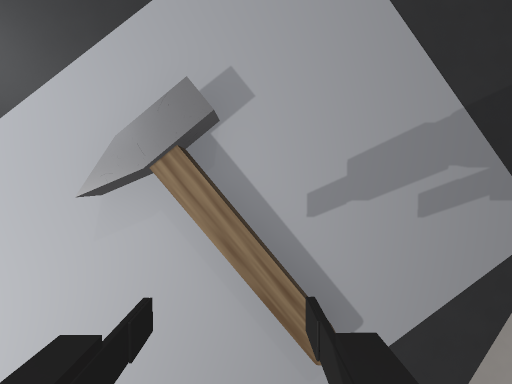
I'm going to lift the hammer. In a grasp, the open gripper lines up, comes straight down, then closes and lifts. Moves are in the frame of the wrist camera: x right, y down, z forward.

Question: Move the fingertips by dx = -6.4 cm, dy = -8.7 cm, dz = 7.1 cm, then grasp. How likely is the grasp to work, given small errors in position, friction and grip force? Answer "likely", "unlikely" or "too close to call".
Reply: too close to call
